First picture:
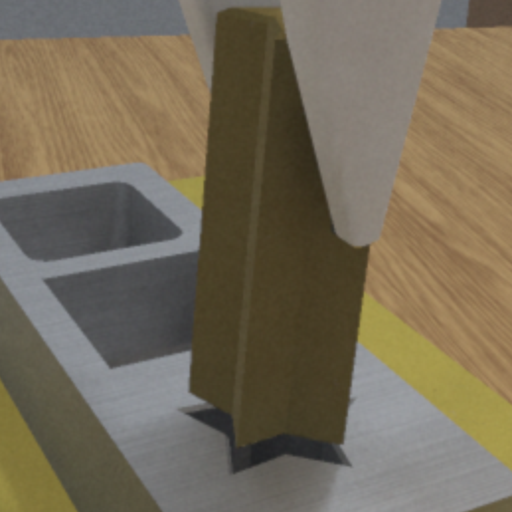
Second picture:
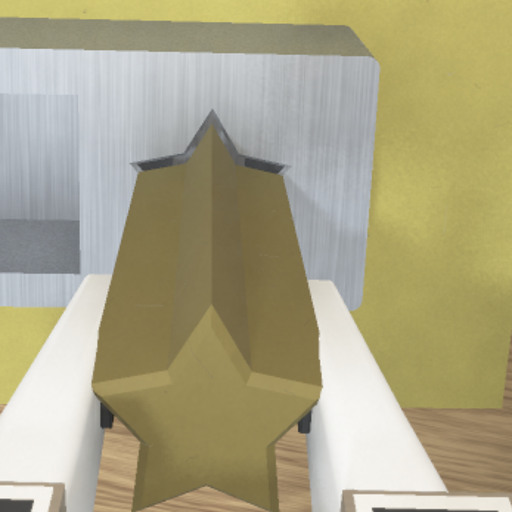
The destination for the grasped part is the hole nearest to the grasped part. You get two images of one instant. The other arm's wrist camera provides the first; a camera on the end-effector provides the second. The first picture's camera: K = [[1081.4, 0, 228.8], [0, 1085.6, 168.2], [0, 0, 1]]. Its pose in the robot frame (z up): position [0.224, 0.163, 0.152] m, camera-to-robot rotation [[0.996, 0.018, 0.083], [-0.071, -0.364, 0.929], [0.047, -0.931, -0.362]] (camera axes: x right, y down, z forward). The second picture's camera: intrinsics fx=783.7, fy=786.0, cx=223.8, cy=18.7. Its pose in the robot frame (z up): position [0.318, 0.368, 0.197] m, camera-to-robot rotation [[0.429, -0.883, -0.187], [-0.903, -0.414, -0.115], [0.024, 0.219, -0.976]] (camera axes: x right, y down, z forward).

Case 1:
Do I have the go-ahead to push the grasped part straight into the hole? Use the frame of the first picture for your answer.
Yes. It's lined up and straight, so guide it straight in.
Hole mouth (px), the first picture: (273, 420)
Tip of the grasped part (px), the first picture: (274, 410)
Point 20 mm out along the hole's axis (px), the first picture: (280, 327)
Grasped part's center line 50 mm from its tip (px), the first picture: (300, 159)
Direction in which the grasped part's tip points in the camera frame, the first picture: [-0.08, 0.94, 0.33]
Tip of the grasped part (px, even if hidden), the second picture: (210, 193)
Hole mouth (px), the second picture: (210, 189)
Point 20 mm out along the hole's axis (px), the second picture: (210, 232)
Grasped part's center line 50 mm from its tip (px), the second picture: (208, 319)
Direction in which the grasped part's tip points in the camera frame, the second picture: [-0.01, -0.18, 0.98]
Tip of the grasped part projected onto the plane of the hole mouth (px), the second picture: (209, 189)
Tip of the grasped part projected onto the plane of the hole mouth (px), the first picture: (273, 420)

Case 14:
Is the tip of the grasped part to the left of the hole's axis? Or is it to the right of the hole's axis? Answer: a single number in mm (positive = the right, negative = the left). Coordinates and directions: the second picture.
-0.1

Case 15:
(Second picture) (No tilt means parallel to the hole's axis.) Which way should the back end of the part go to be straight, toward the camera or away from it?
Away from the camera, by 2°.
